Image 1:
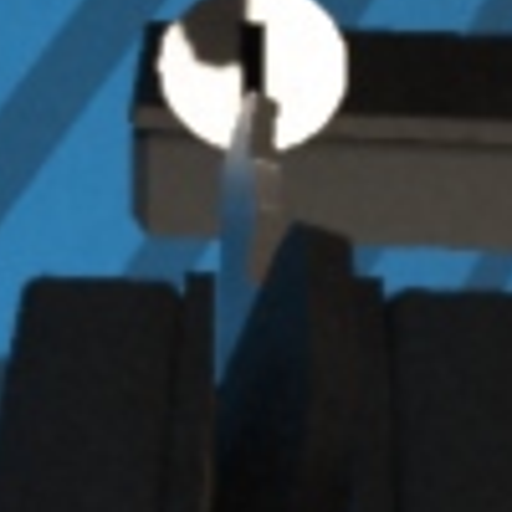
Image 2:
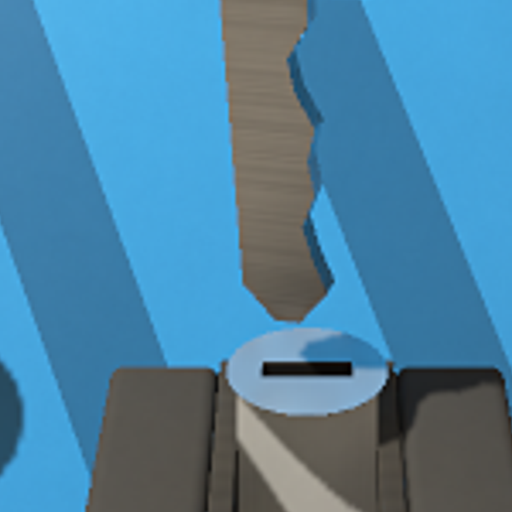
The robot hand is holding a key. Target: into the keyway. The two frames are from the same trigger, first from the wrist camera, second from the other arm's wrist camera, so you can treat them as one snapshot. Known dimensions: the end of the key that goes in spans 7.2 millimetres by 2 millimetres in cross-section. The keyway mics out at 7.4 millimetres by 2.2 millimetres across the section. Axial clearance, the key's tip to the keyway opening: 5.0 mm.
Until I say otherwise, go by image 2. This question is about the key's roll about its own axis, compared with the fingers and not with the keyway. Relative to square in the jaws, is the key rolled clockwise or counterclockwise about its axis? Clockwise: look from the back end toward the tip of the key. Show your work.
Across its tip, its midline runs from (278, 313) to (303, 316)
Square in the fingers, that would run from (277, 315) to (304, 314)
So it's rolled about 19° clockwise
Answer: clockwise
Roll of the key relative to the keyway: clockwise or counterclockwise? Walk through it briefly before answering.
Across its tip, its midline runs from (278, 313) to (303, 316)
Matched to the keyway, that would run from (277, 315) to (304, 314)
So it's rolled about 19° clockwise
Answer: clockwise
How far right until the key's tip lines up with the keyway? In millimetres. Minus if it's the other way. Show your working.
Tip at (291, 315), keyway at (307, 370)
Gap along the axis ≈ 5.0 mm
Pushed straight in, it lands at (291, 370)
Its miss has a component of 15.8 px left
Scale that way ≈ 12.29 px/mm
Offset = 15.8 / 12.29 = 1.3 mm
Answer: 1.3
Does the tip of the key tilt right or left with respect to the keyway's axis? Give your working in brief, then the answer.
Tip at (291, 315)
20 mm back along its center line: (274, 88)
If it were straight, that would be at (290, 85)
The difference has a component of 16.1 px left
At about 12.87 px/mm, that's 16.1 / 12.87 = 1.3 mm
Its back end leans asin(1.3 / 20) = 4° that way, so its tip points right
Answer: right
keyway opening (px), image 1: (253, 66)
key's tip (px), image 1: (251, 115)
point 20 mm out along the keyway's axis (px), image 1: (245, 204)
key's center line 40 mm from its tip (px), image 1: (255, 479)
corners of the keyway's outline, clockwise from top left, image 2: (262, 363), (352, 363), (352, 377), (261, 377)
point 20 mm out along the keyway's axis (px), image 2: (307, 144)
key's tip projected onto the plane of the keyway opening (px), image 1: (252, 83)
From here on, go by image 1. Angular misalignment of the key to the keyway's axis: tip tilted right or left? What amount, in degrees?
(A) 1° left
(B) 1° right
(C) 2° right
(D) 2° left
D
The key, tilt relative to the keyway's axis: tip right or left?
left
